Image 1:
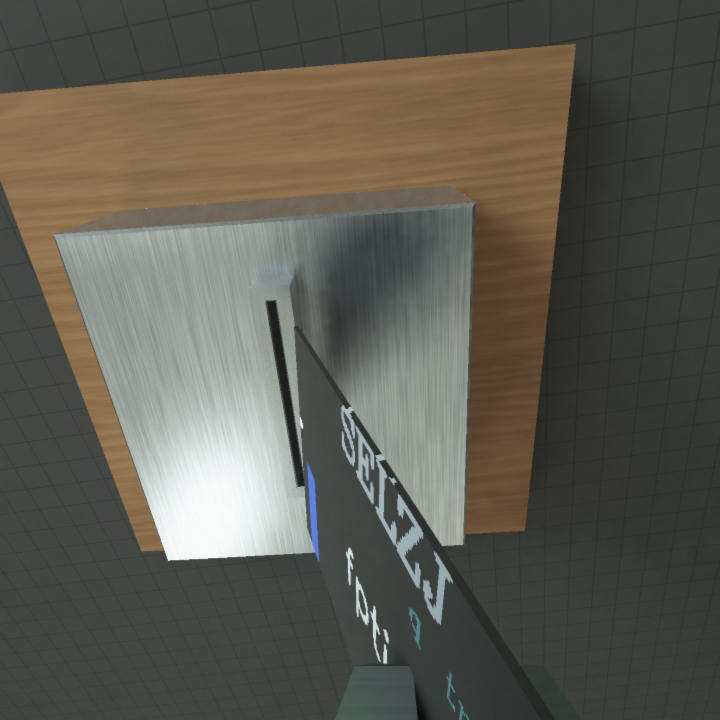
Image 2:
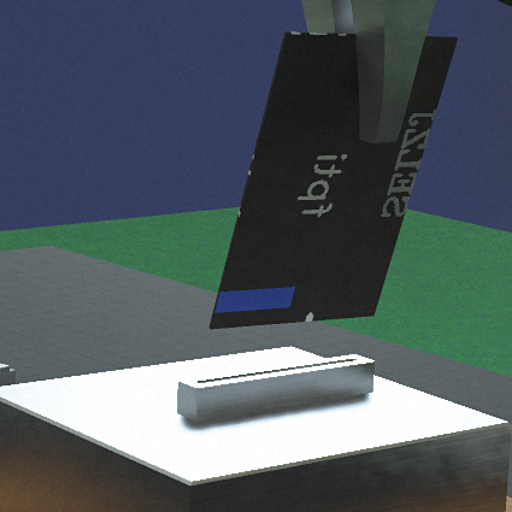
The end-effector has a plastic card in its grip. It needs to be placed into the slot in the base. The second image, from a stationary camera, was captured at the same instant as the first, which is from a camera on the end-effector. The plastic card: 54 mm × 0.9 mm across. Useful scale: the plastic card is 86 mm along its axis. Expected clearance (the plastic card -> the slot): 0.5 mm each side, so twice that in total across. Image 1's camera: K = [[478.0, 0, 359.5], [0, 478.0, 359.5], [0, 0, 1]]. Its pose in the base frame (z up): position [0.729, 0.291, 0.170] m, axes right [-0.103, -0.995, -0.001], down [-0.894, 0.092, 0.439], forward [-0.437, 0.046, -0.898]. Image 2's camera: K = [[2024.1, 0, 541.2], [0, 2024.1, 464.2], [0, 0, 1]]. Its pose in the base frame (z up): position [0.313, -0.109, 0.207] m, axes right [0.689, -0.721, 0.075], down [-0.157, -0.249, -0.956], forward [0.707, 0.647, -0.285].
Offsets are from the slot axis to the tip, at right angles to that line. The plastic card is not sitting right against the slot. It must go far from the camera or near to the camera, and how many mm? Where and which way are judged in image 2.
Far from the camera, by 4.4 mm.
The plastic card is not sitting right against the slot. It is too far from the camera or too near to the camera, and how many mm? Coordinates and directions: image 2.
Too near to the camera, by 4.4 mm.
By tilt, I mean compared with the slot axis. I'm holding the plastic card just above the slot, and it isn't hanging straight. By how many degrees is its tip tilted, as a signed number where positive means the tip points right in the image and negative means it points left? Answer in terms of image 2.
-12°
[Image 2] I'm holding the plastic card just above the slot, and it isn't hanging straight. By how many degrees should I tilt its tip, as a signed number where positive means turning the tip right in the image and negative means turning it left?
12°
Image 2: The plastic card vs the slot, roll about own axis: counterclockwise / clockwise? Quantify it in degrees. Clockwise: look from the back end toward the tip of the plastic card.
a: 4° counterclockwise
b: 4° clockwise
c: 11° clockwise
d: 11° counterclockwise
b
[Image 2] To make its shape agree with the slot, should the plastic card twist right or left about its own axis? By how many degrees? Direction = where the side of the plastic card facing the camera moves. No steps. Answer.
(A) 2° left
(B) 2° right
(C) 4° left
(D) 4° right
D
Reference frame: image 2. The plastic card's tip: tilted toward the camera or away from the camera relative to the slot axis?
Away
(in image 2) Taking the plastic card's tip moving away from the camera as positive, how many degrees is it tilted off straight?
16°
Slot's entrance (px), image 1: [287, 403]
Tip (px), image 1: [302, 436]
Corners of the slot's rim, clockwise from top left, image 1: [266, 303], [275, 303], [304, 486], [297, 486]
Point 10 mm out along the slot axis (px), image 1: [281, 425]
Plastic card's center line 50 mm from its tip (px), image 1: [385, 630]
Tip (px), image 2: [293, 322]
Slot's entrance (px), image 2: [279, 370]
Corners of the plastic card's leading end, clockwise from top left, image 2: [213, 327], [368, 315], [369, 316], [214, 329]
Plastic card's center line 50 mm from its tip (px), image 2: [339, 160]
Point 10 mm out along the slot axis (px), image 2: [280, 335]
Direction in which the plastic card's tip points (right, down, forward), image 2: [-0.30, 0.82, 0.49]
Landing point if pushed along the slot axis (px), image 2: [291, 374]
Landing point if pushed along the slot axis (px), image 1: [309, 402]
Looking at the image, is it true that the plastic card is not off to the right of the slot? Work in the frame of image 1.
No
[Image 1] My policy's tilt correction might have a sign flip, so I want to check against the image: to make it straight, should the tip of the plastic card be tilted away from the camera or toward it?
The tip should be tilted toward the camera.
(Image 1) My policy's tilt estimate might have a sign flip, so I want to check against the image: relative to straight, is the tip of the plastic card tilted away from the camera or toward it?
The tip is tilted away from the camera.
